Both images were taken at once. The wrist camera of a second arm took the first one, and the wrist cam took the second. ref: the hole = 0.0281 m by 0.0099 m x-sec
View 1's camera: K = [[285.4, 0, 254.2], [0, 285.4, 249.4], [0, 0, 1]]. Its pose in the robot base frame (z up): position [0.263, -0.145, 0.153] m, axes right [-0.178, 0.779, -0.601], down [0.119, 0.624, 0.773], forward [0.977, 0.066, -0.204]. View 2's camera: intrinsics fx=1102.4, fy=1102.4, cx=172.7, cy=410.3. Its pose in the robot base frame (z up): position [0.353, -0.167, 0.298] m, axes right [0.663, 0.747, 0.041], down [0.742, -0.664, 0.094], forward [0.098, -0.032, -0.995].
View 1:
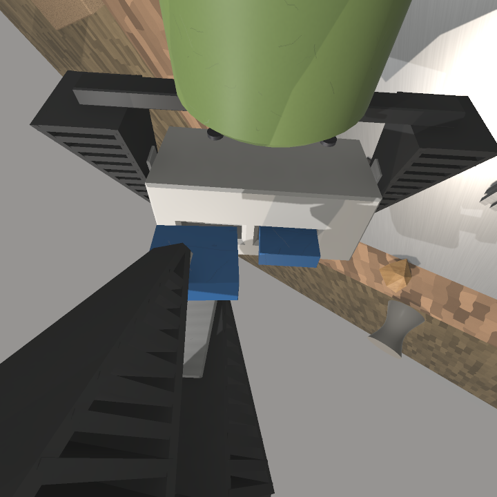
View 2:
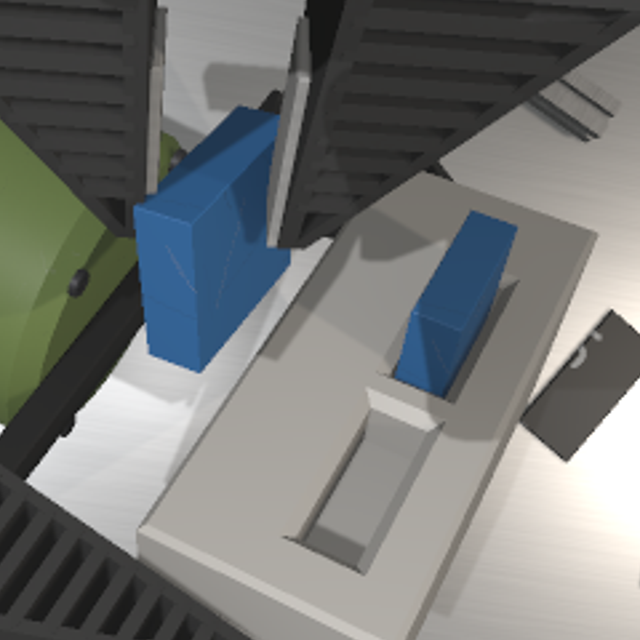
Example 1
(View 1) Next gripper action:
Swing the grasped item's back end 4° left and 7° to the far side, pivoting on its leading end. Shift the grasped item 5 mm right and 25 mm to the far side. Then guide it straight in.

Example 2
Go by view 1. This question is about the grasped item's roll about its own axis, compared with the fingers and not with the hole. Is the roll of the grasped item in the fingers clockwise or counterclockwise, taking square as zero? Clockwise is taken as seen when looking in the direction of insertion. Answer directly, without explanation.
Clockwise

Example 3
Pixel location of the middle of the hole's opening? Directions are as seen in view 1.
x=211, y=233

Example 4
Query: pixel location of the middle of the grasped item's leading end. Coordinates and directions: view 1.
x=198, y=234

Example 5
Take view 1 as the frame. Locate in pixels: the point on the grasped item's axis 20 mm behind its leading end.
x=193, y=279

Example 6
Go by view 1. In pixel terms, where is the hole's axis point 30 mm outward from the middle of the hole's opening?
x=202, y=288

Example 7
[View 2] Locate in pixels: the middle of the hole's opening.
x=365, y=475

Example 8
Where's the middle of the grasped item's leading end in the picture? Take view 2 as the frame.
x=222, y=308

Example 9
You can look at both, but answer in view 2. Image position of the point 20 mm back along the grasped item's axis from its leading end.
x=217, y=191

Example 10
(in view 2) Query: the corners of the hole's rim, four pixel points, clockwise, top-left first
x=372, y=400, x=430, y=424, x=358, y=559, x=296, y=530

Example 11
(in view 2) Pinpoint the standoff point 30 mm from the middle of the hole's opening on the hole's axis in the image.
x=396, y=350

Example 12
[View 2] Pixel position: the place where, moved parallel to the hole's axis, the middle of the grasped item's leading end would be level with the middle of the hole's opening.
x=217, y=411

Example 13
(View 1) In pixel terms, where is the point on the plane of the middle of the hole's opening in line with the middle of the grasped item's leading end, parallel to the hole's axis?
x=207, y=189

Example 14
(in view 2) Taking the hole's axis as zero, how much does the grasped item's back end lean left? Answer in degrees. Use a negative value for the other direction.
+5

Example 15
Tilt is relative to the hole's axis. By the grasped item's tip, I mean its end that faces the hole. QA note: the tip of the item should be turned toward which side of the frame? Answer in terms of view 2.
Left
